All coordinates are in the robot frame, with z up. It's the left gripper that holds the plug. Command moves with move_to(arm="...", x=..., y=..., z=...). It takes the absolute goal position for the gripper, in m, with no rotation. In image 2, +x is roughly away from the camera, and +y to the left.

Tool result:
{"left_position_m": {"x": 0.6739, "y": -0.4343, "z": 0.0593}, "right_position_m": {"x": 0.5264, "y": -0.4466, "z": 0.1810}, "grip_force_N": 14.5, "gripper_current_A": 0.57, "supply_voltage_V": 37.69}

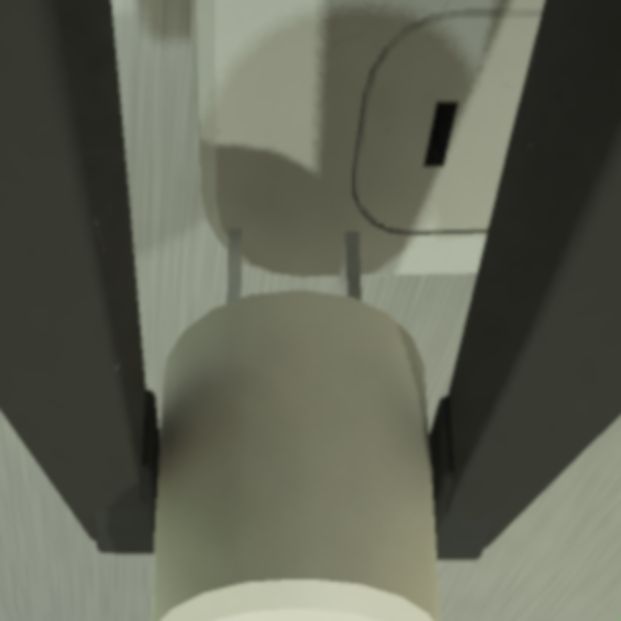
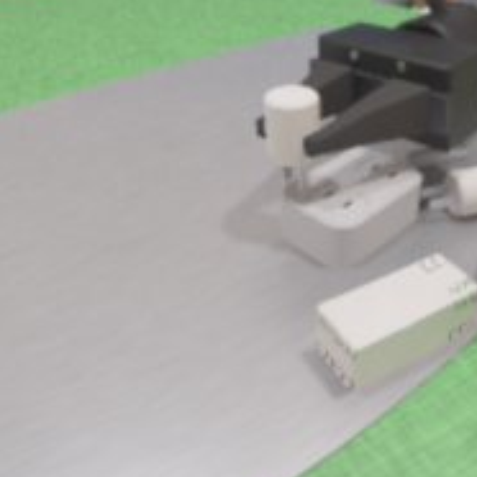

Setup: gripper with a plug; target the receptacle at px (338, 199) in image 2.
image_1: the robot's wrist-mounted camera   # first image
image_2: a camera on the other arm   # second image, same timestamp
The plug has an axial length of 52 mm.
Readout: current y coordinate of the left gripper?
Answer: -0.4343 m
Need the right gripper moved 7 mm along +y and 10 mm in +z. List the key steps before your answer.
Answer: Now at {"x": 0.5264, "y": -0.4466, "z": 0.1810}
Move by {"x": 0.0000, "y": 0.0070, "z": 0.0100}
x: 0.5264 + 0.0000 = 0.5264
y: -0.4466 + 0.0070 = -0.4396
z: 0.1810 + 0.0100 = 0.1910
Answer: move_to(arm="right", x=0.5264, y=-0.4396, z=0.1910)
